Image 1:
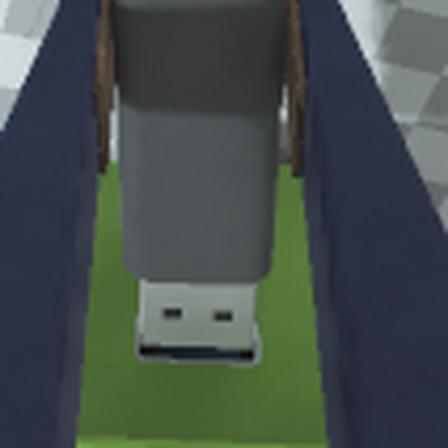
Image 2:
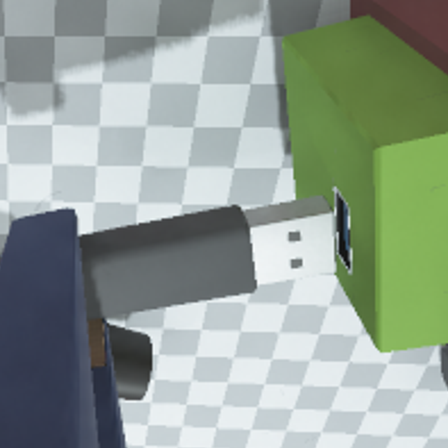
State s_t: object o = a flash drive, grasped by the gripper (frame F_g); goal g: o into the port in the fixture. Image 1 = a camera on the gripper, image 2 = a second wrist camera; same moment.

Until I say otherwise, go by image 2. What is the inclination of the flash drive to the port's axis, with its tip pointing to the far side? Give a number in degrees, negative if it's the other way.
0

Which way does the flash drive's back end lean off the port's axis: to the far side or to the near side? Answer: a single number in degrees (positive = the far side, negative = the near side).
0

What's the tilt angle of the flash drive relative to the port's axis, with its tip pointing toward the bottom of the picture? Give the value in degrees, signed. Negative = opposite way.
0

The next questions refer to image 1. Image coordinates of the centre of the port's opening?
(196, 338)

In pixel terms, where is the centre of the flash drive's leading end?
(196, 329)

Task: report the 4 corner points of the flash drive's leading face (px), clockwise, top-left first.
(142, 309), (251, 313), (253, 350), (140, 346)

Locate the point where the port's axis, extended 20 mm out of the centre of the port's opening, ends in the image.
(196, 215)

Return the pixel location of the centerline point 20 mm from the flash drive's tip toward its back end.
(197, 204)

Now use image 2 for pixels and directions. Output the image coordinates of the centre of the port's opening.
(342, 230)

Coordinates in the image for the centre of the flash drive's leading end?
(330, 233)

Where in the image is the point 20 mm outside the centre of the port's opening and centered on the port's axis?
(207, 255)

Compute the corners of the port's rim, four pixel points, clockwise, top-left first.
(335, 187), (348, 207), (350, 272), (338, 251)

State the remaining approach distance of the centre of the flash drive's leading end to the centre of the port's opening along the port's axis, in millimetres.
2 mm

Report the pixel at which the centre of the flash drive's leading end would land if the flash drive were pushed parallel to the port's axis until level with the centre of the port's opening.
(343, 231)

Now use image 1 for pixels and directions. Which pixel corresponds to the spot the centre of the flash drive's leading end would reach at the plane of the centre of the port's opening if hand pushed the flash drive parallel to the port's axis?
(196, 340)

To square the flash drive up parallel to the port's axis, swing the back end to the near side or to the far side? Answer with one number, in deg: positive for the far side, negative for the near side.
0
